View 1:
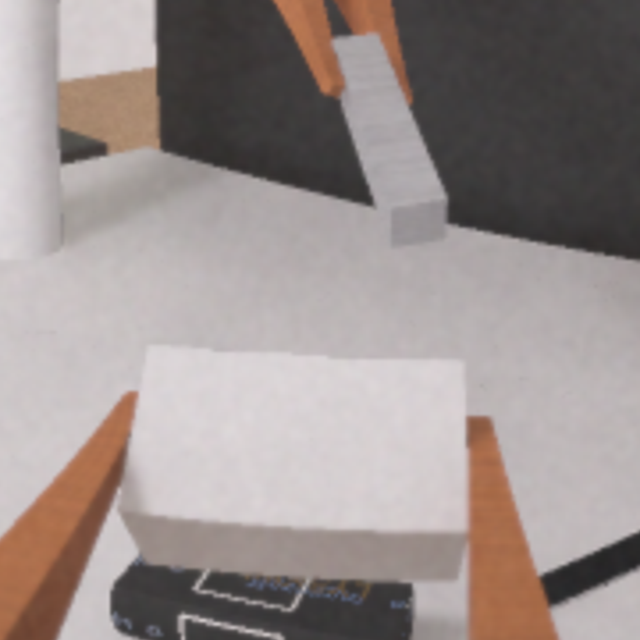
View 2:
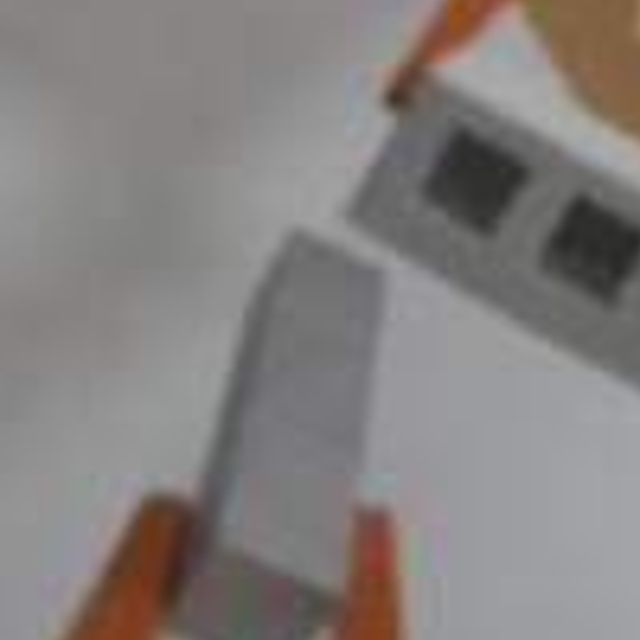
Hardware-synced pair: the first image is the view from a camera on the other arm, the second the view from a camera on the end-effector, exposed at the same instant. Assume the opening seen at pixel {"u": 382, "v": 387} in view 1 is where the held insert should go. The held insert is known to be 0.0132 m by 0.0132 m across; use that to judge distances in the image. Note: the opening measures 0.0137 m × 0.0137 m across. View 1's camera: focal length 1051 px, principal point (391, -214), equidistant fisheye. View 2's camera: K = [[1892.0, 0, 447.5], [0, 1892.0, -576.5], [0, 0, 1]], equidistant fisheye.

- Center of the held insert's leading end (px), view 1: (418, 224)
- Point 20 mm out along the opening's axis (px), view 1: (385, 303)
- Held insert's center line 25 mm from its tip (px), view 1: (393, 157)
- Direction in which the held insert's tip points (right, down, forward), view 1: [0.23, 0.33, -0.91]
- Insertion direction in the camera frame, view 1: [-0.02, 0.48, -0.88]
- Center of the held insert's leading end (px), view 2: (317, 287)
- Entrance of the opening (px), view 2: (470, 182)
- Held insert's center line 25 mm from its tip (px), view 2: (298, 382)
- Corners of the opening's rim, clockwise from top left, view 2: (454, 122), (532, 167), (487, 242), (410, 197)
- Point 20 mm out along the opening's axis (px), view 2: (448, 205)
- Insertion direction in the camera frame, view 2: [0.17, 0.23, 0.96]
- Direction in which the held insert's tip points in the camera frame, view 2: [0.03, -0.02, 1.00]
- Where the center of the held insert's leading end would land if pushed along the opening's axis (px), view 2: (394, 219)
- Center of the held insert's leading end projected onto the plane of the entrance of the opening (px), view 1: (418, 413)
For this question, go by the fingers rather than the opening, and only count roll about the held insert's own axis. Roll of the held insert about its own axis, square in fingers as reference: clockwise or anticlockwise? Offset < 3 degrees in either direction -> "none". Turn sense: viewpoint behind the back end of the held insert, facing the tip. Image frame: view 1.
Clockwise
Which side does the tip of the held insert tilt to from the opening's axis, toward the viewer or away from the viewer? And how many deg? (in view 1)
9 degrees toward
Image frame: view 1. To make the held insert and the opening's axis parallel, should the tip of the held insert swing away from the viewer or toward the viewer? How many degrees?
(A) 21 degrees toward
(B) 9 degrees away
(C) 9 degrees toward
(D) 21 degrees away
B
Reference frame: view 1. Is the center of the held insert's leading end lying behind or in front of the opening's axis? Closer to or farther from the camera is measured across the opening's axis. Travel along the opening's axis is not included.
Behind
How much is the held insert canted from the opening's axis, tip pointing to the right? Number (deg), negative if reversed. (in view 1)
14
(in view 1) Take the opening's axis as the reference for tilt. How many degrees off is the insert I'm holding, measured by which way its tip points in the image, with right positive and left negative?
14°
